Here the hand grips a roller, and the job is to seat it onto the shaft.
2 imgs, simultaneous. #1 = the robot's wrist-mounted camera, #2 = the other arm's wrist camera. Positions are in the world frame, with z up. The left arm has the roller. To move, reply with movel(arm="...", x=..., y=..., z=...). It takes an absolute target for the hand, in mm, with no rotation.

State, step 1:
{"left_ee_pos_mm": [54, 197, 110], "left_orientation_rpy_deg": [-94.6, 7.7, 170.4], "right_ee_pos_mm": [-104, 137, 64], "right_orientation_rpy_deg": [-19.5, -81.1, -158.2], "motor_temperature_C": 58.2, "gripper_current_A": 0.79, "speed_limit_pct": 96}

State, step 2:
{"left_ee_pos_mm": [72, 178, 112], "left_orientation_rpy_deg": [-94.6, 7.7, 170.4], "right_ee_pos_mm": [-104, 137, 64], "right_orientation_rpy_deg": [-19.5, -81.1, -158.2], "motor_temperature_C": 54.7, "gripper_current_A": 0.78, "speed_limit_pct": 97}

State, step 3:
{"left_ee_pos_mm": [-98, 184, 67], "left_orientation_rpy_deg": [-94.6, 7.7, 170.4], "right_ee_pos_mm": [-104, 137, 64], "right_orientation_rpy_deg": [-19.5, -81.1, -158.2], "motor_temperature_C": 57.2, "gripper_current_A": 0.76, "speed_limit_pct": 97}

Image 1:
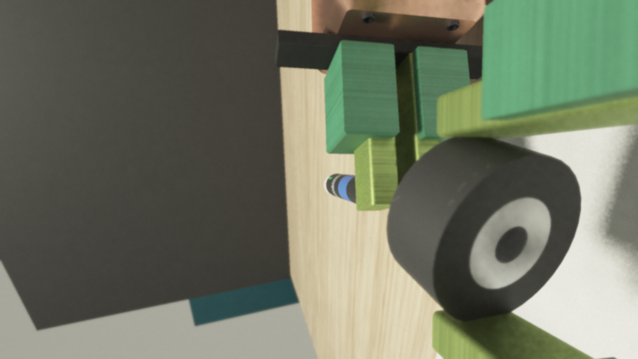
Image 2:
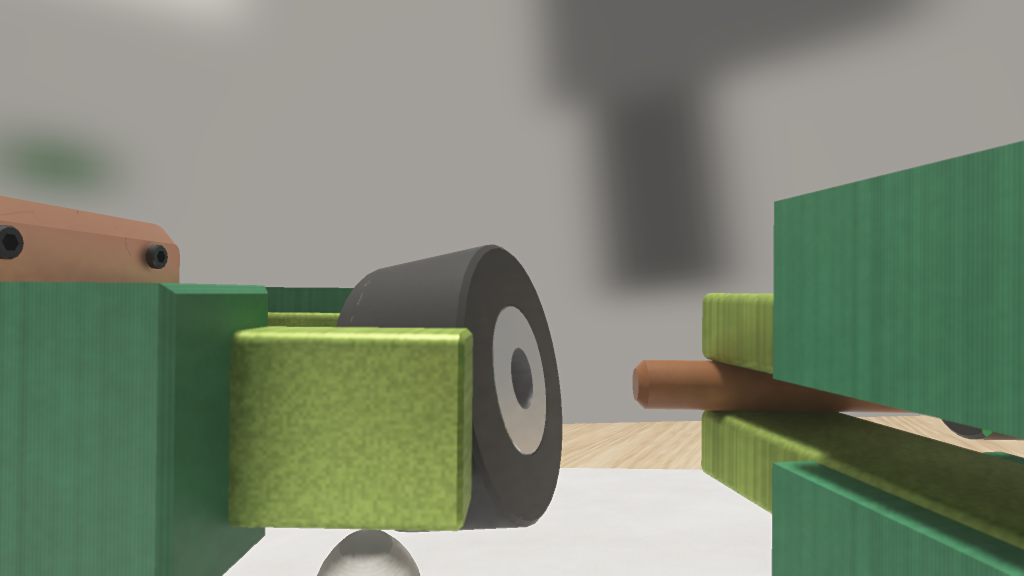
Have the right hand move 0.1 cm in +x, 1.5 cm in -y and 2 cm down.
movel(arm="right", x=-103, y=122, z=44)
